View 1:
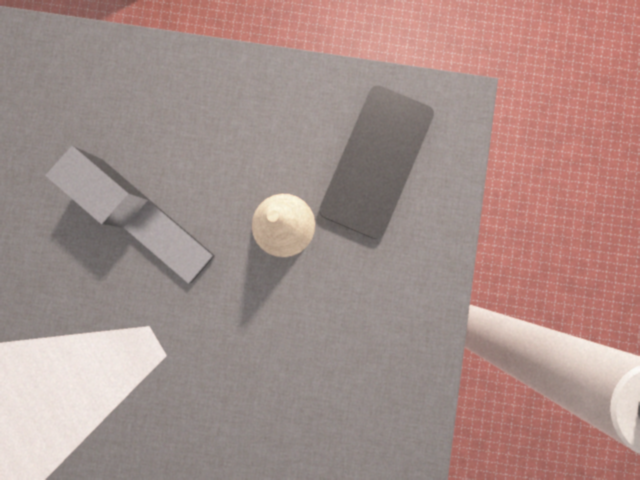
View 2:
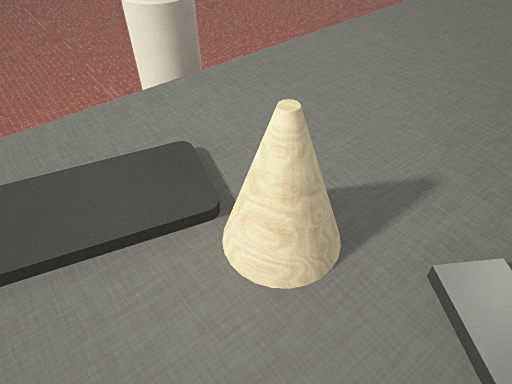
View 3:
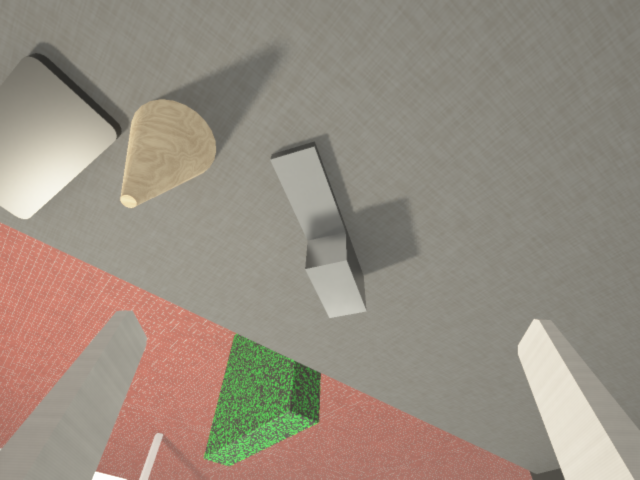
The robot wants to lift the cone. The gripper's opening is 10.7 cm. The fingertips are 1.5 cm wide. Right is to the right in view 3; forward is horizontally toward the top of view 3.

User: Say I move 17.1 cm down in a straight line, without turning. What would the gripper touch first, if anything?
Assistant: Nothing
